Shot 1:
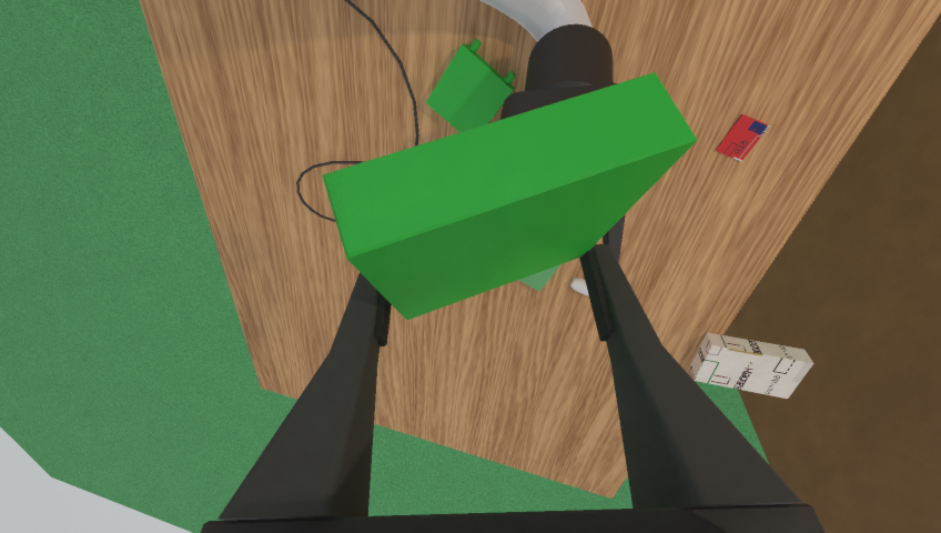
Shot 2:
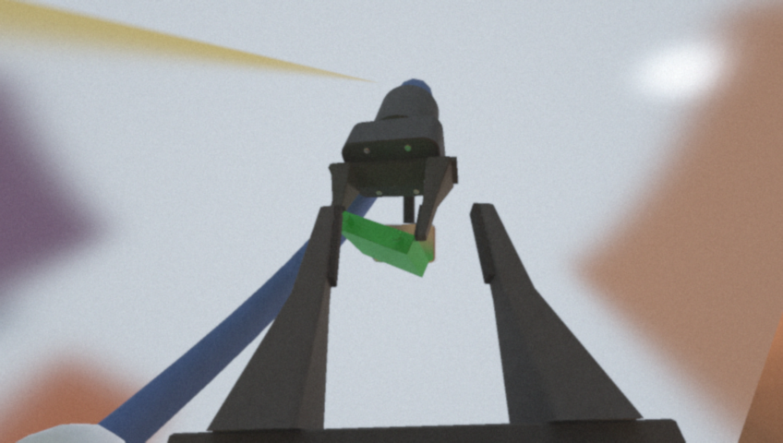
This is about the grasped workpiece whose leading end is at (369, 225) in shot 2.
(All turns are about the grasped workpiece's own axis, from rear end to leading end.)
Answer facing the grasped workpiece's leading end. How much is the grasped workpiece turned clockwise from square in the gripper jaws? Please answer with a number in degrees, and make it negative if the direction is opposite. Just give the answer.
+19.3
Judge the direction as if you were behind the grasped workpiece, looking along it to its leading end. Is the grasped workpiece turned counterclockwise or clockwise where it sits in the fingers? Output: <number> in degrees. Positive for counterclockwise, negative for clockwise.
+19.3
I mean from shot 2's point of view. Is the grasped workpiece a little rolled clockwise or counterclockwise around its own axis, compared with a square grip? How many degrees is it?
clockwise, 19.3°
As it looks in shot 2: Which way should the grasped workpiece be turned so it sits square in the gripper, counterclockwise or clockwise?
counterclockwise
